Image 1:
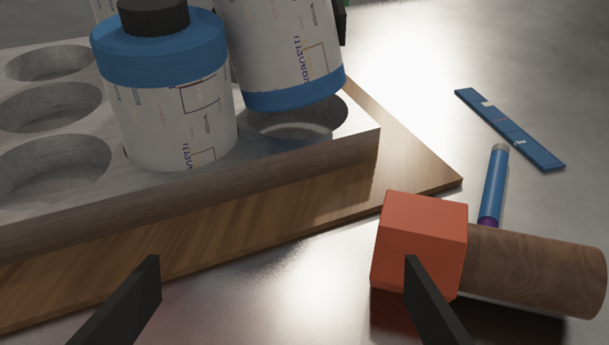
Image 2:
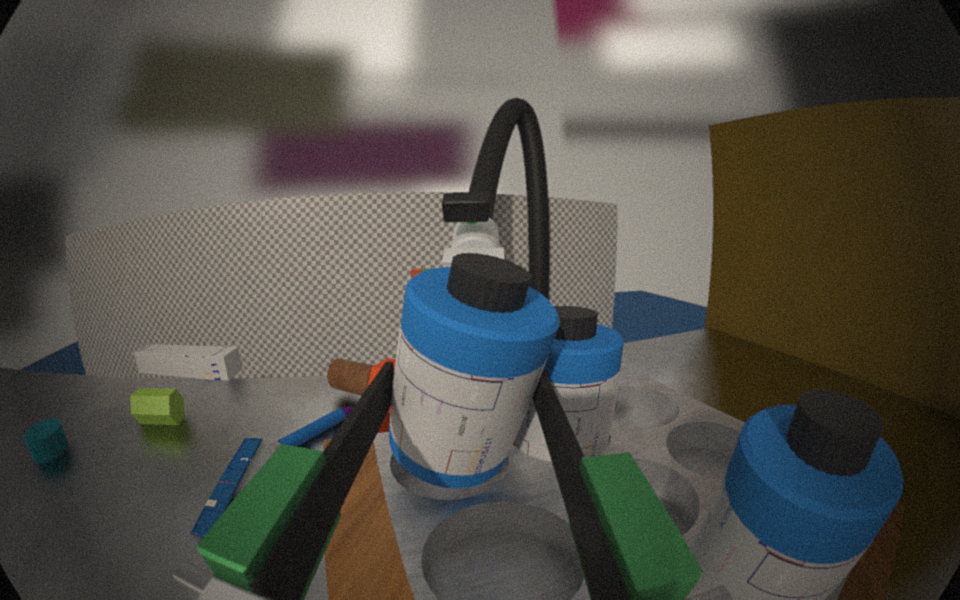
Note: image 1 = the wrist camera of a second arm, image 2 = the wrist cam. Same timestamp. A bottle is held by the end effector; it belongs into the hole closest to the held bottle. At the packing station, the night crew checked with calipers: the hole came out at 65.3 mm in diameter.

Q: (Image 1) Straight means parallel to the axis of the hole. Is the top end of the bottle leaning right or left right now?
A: Left
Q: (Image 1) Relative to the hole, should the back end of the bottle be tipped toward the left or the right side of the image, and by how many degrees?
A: Toward the right side, 13 degrees
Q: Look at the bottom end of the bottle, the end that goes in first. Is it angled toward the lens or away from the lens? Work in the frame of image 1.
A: toward
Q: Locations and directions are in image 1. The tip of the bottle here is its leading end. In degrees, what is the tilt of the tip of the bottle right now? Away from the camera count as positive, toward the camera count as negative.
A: -12°
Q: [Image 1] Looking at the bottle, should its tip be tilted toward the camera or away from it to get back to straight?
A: away
